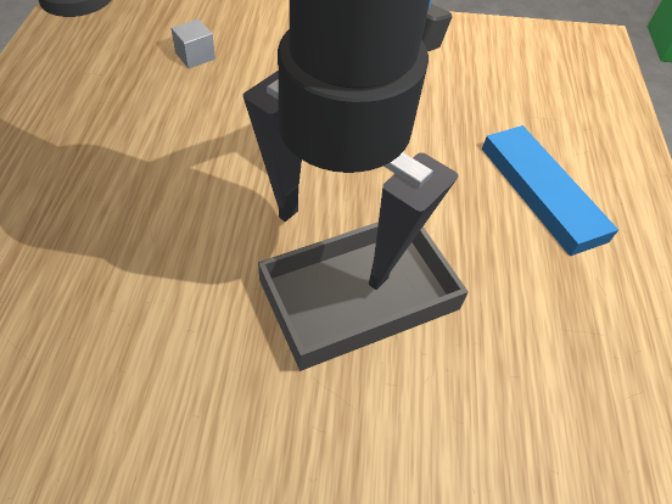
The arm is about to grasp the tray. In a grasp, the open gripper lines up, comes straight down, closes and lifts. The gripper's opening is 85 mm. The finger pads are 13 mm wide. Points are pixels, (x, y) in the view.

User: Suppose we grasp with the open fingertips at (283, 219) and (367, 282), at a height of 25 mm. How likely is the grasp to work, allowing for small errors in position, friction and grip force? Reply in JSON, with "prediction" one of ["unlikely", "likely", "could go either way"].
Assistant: {"prediction": "could go either way"}
